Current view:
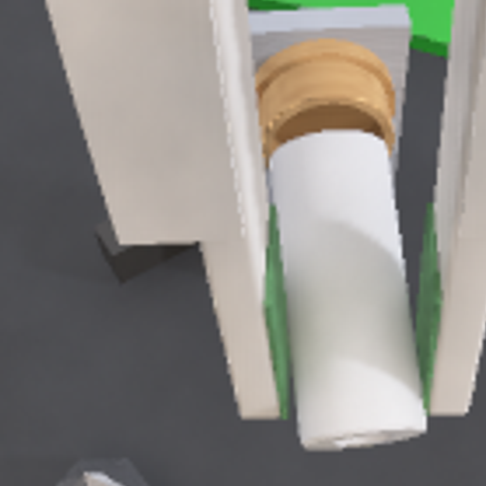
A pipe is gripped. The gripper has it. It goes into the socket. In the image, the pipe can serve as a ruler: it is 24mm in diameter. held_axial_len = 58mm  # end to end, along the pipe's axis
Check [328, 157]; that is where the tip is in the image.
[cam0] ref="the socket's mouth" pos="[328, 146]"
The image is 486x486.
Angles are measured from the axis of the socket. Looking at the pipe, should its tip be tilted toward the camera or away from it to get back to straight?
away
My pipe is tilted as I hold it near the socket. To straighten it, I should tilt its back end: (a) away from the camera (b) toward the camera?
b
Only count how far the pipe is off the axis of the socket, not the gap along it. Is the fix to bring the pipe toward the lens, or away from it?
Away from the lens, 4 mm.
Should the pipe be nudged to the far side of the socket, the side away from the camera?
Yes
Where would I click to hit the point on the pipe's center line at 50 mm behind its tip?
[359, 397]
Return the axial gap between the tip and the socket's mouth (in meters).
0.007 m
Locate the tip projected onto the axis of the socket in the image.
[331, 170]
